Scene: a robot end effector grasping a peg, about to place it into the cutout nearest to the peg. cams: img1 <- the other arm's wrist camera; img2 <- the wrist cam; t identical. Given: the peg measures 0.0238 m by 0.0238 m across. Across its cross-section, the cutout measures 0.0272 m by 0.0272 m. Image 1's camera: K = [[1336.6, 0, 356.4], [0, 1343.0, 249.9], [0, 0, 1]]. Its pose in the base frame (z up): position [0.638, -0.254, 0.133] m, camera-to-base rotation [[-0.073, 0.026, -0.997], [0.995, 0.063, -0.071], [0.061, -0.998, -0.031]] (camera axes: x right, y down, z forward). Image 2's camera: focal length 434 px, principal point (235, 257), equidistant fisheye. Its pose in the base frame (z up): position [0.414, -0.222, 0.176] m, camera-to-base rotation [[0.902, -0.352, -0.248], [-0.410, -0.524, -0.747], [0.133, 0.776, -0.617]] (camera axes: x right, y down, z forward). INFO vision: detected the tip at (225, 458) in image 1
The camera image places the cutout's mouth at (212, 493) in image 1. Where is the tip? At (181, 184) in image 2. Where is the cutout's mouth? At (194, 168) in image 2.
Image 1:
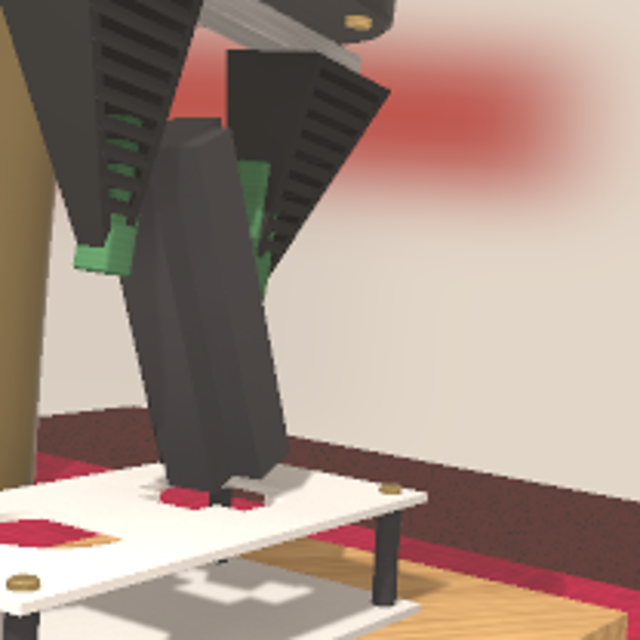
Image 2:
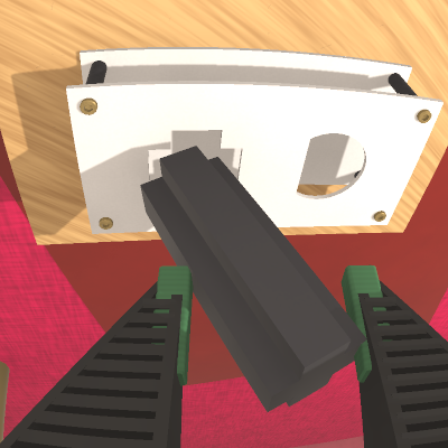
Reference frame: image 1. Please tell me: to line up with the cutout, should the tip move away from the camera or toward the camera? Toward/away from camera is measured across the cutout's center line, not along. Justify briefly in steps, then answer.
Image 1: tip at (225, 458), cutout at (212, 493)
Image 2: tip at (181, 184), cutout at (194, 168)
Let g be the gap along the axis, d the offset away from image 1's camera, and s the offset to the right in image 1
s ≈ 2.0 mm
In image 1 it looks 6.9 mm out along the axis: 0.98 g + 0.21 d = 6.9
In image 2 it looks -4.2 mm across the axis (right is positive): -0.84 d - 0.54 s = -4.2
Solving: g = 6.2 mm, d = 3.7 mm
So: Toward
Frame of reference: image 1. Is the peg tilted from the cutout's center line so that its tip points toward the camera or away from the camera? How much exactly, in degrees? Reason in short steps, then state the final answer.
If it were straight, the peg would be seen about 79° from end-on
It's seen about 62° from end-on
Its tail end leans 79 - 62 = 17° toward the camera, so its tip points away from the camera
So: Away, 17°
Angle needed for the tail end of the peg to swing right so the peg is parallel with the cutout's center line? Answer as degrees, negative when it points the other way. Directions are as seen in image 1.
13
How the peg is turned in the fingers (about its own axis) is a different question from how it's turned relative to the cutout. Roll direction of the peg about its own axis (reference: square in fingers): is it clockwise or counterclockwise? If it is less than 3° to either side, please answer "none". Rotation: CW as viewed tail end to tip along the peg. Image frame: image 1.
none
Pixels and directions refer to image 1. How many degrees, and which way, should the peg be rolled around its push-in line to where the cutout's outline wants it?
6° clockwise.
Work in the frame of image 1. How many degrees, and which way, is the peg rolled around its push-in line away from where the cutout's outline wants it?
6° counterclockwise.
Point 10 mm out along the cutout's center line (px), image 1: (215, 442)
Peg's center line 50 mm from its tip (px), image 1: (177, 220)
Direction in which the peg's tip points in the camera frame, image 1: [0.14, 0.93, 0.34]
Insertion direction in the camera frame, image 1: [-0.06, 1.00, 0.03]
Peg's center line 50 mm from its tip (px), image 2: (277, 319)
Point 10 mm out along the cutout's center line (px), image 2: (197, 190)
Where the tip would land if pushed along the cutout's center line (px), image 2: (180, 170)
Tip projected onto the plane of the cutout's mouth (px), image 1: (223, 489)
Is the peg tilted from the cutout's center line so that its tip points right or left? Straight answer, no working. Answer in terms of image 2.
Left
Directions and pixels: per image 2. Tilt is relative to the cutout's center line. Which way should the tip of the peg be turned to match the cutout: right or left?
Right
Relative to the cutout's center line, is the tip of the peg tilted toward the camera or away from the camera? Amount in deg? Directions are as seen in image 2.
Toward, 1°
